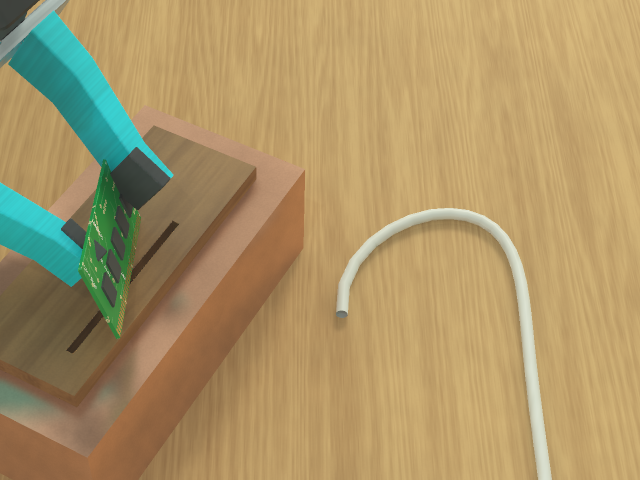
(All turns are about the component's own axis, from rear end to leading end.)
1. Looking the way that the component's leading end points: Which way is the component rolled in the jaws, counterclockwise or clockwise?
counterclockwise
